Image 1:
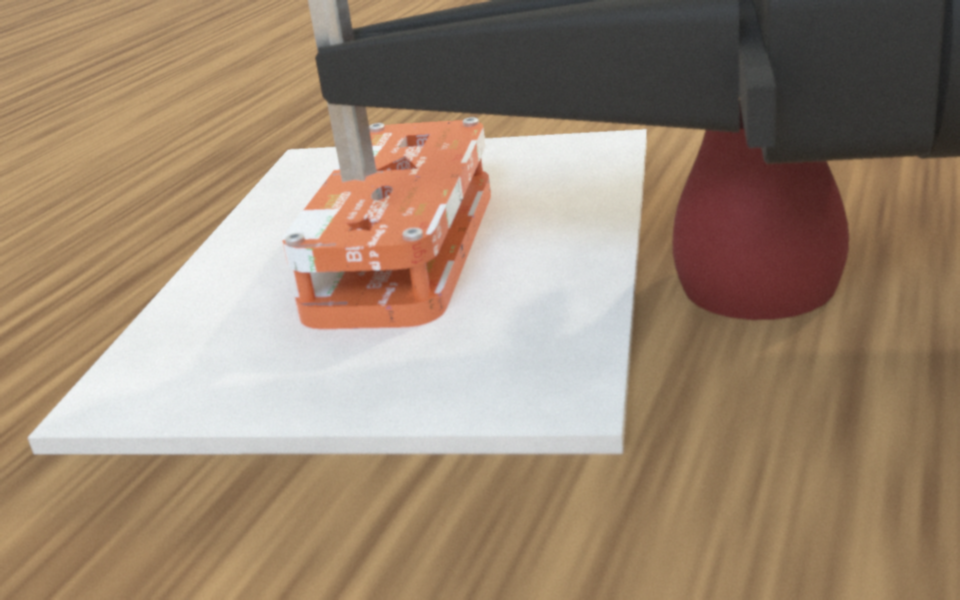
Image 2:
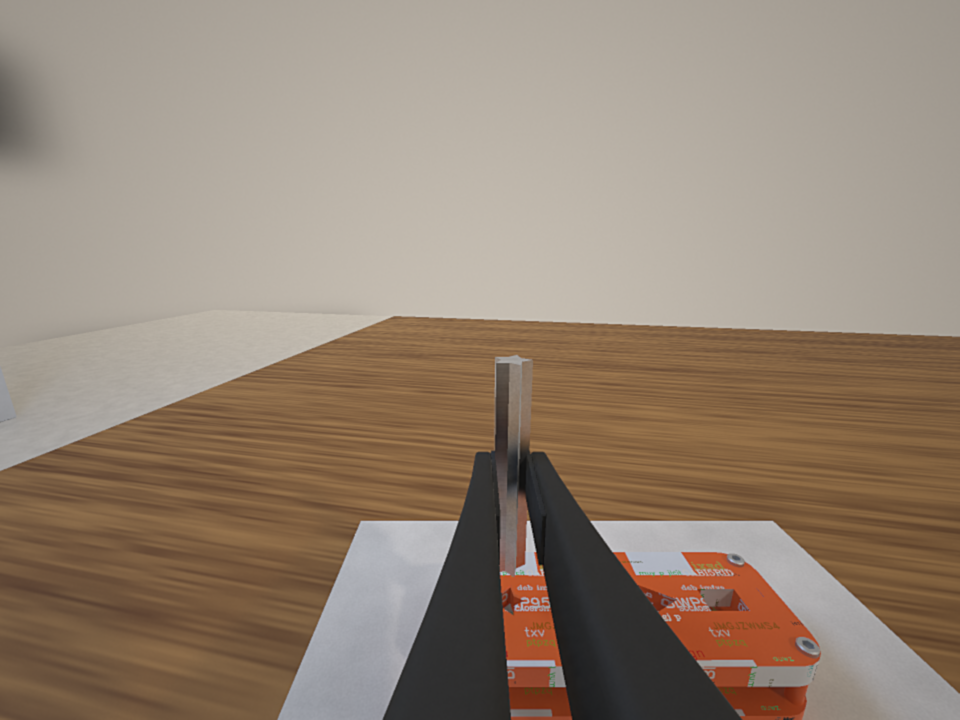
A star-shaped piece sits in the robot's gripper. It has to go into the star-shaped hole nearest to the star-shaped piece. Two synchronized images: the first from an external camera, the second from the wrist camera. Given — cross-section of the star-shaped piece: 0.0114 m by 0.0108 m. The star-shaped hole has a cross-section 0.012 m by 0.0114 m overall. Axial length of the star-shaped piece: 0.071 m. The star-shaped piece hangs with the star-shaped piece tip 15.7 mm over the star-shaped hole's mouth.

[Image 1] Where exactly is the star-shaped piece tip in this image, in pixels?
(357, 176)
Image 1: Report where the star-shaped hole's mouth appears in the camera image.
(362, 223)
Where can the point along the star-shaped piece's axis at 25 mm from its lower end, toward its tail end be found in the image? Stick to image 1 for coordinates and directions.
(343, 95)
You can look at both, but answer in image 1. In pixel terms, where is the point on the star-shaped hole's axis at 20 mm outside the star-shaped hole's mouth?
(351, 162)
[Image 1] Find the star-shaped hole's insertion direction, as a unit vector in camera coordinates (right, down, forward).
[0.11, 0.88, 0.46]
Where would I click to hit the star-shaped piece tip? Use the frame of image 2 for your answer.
(507, 564)
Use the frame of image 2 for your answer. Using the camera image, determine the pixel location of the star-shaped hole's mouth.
(506, 599)
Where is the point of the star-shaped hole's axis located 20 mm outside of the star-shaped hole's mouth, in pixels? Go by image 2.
(507, 551)
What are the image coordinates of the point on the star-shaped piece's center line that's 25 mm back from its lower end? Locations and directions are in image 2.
(509, 499)
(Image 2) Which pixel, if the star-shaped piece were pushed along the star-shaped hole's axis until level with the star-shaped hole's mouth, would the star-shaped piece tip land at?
(506, 602)
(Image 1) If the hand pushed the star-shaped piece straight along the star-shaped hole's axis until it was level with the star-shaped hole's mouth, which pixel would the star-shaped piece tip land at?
(366, 223)
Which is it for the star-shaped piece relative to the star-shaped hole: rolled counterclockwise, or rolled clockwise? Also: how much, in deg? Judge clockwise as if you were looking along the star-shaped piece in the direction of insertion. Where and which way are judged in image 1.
0°
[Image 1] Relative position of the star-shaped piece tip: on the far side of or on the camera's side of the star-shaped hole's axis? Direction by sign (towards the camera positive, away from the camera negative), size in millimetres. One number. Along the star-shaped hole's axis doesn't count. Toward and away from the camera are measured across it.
0.4
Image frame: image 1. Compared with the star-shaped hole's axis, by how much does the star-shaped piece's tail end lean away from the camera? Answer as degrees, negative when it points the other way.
0
